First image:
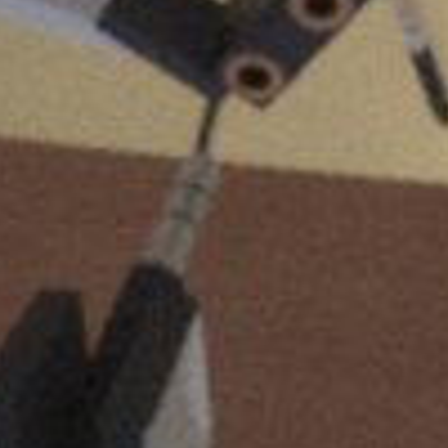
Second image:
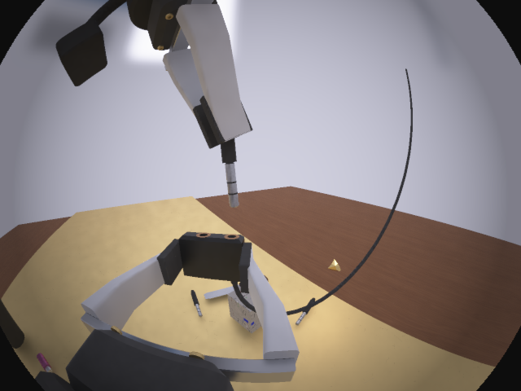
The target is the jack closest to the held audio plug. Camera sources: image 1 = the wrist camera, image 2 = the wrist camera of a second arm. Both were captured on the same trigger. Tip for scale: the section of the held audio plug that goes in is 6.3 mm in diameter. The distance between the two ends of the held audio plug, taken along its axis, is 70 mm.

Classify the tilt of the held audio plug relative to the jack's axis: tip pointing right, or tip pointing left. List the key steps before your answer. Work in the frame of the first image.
Tip at (203, 164)
30 mm back along its center line: (155, 284)
If it were straight, that would be at (171, 304)
The difference has a component of 18.9 px left
At about 6.62 px/mm, that's 18.9 / 6.62 = 2.9 mm
Its back end leans asin(2.9 / 30) = 6° that way, so its tip points right
So: right
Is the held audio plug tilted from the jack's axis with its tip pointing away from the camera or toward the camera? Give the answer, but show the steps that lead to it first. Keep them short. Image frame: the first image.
If it were straight, the held audio plug would be seen about 47° from end-on
It's seen about 41° from end-on
Its back end leans 47 - 41 = 6° toward the camera, so its tip points away from the camera
So: away
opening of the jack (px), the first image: (254, 77)
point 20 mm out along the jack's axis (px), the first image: (238, 153)
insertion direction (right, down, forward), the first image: [0.03, -0.63, 0.78]
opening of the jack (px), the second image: (231, 236)
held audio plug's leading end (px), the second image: (234, 206)
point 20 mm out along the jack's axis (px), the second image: (230, 209)
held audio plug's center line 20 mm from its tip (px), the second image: (231, 177)
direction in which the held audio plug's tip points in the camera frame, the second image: [0.08, 0.97, 0.24]
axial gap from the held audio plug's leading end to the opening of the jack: 23.0 mm
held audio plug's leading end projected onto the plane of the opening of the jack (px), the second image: (235, 238)
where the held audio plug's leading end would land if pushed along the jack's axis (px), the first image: (224, 77)
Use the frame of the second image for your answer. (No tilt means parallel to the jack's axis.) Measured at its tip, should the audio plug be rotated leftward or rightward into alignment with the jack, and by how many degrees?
Leftward, 6°
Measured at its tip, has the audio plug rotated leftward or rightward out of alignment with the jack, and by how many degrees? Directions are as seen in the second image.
Rightward, 6°
